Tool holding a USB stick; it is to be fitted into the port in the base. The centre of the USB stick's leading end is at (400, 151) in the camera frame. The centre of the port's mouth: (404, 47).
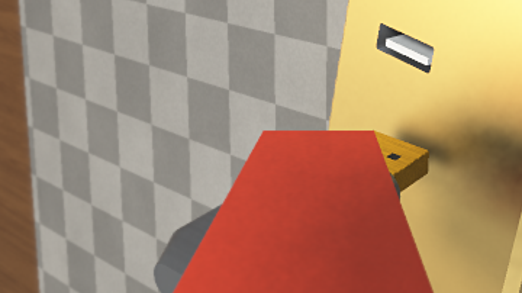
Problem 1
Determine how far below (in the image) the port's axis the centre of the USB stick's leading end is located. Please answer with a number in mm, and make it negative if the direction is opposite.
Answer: 16.6
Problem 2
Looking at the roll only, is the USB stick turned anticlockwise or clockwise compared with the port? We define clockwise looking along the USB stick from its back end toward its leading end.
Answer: anticlockwise
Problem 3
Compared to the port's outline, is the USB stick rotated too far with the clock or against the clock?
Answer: against
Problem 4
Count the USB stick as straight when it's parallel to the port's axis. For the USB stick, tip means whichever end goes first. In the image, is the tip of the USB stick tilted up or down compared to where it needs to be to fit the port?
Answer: up
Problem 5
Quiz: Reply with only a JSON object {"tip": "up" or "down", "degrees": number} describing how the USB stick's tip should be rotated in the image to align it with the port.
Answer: {"tip": "down", "degrees": 7.9}
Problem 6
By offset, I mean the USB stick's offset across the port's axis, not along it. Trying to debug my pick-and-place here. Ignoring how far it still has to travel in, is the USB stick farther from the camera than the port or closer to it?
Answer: Farther
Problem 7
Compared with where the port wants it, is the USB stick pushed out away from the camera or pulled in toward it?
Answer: Pushed out
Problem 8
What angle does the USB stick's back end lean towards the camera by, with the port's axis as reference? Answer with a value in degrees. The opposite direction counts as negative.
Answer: 1.7
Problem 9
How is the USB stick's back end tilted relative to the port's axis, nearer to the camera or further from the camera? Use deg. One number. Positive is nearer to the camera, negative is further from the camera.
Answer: 1.7
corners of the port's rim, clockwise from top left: (380, 22), (434, 47), (429, 74), (375, 48)
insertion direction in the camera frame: [0.69, -0.15, 0.71]
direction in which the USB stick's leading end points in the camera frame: [0.62, -0.28, 0.73]
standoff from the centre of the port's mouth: 3.0 mm
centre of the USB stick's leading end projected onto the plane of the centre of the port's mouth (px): (411, 146)
